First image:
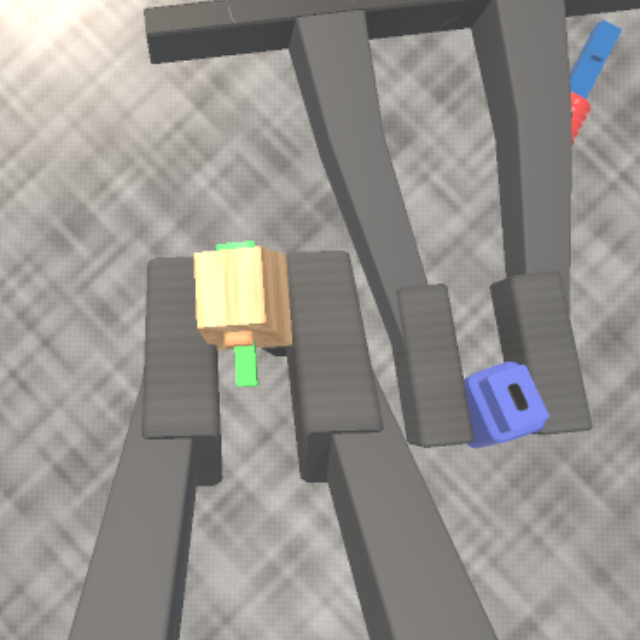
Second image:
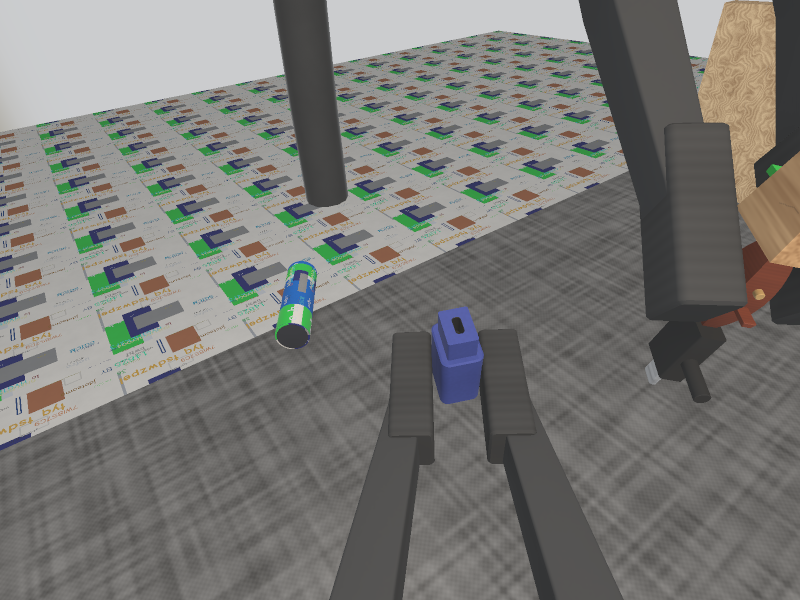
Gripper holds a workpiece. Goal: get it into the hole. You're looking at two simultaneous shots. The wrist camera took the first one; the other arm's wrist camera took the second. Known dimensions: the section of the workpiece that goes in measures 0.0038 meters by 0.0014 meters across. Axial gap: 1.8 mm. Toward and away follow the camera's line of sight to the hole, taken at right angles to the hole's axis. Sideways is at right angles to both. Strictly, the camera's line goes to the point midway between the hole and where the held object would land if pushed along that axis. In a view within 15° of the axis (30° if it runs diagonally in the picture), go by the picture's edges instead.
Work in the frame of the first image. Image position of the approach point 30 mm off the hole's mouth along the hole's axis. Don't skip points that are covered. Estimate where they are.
x=589, y=370

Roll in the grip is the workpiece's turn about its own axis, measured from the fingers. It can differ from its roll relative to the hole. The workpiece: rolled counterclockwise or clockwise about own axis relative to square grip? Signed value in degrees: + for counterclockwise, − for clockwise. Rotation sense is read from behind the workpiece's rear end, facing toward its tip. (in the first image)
0

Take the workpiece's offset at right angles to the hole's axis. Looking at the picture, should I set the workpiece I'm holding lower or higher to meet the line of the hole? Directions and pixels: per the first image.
lower

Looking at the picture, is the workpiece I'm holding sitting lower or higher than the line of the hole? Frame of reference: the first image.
higher

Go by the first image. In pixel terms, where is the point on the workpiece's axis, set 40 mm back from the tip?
x=241, y=296

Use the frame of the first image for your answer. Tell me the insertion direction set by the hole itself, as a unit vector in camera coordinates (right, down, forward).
[0.08, 0.33, 0.94]

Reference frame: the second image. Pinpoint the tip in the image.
x=649, y=376

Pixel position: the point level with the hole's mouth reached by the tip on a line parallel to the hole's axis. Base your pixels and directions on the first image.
x=289, y=336

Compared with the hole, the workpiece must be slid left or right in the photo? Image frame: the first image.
Right

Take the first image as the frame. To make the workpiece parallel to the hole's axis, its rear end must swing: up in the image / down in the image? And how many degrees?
up, 3°

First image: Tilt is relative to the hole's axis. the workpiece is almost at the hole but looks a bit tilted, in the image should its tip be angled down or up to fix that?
its tip should be angled down.

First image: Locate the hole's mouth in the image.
x=518, y=397

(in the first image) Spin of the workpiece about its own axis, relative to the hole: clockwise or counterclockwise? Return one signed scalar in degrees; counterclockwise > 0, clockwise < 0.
-17

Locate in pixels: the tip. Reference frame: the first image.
x=289, y=334

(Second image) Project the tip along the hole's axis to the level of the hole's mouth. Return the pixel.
x=646, y=380

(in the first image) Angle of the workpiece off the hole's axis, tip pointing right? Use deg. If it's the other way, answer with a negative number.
12

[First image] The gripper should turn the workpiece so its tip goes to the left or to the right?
So the tip goes to the left.

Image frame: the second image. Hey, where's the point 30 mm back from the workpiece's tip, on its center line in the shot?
x=761, y=266

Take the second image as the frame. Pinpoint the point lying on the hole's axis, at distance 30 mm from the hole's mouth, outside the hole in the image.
x=465, y=220

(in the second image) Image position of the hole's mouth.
x=458, y=325
